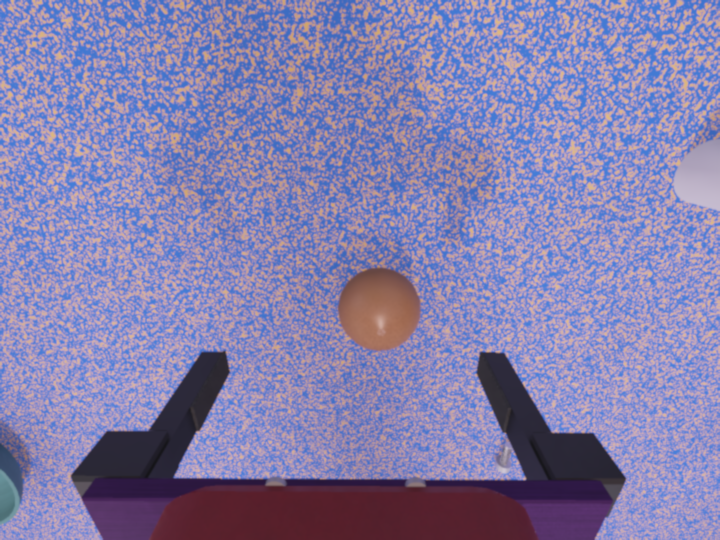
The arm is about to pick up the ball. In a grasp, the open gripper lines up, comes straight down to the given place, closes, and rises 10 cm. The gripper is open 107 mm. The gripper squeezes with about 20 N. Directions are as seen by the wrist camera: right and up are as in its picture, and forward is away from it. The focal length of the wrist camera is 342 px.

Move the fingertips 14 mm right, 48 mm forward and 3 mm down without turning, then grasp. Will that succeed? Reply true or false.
false
